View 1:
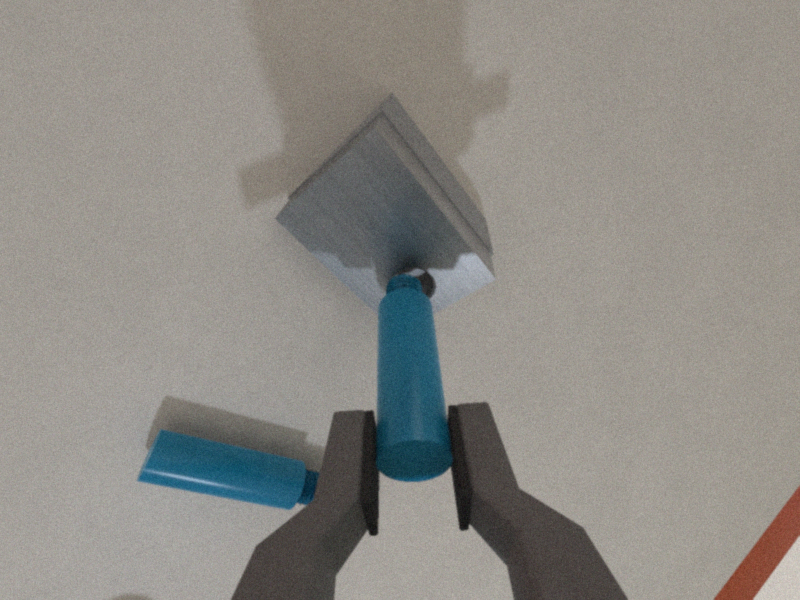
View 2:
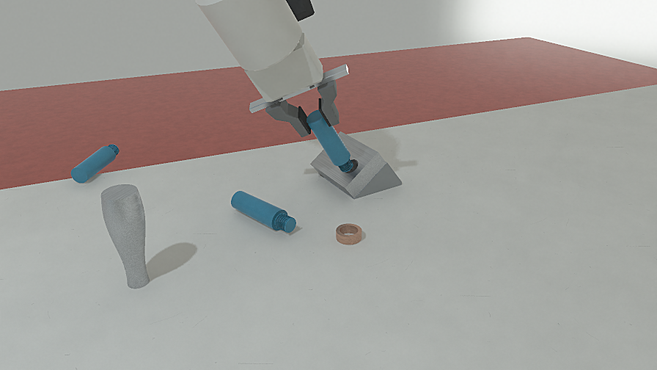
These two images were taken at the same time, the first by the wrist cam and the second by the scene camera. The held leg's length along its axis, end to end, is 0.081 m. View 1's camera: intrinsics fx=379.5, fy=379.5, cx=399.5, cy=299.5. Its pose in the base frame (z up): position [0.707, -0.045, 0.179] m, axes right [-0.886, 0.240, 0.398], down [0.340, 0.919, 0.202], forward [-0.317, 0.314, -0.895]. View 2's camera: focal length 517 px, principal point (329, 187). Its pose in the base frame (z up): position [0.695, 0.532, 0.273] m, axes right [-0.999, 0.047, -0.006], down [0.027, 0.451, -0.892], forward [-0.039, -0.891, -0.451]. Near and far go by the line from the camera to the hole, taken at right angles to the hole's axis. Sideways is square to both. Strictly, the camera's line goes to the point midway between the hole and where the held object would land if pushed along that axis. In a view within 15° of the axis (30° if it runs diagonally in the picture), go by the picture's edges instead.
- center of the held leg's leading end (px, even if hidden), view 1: (403, 288)
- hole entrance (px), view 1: (413, 286)
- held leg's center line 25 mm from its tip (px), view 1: (406, 325)
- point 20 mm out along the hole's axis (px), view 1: (411, 315)
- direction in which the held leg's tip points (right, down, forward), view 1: [-0.03, -0.60, 0.80]
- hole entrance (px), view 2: (350, 166)
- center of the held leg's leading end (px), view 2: (346, 167)
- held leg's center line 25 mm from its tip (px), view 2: (337, 152)
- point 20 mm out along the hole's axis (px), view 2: (341, 155)
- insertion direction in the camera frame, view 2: [0.52, 0.57, 0.64]
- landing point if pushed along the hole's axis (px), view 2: (347, 167)
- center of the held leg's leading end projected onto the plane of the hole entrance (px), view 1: (404, 286)

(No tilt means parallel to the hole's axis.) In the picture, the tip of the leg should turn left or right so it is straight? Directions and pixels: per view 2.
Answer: right

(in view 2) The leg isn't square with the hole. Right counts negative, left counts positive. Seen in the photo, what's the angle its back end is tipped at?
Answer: -6°

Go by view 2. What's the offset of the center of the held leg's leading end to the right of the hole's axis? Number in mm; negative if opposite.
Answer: -4

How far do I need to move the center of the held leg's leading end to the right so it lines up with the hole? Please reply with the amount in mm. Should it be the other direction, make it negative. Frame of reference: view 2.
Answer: +4

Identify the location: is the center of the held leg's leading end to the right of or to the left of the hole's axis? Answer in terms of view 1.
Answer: left

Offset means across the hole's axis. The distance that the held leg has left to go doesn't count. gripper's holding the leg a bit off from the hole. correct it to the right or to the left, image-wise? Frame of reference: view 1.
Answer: to the right
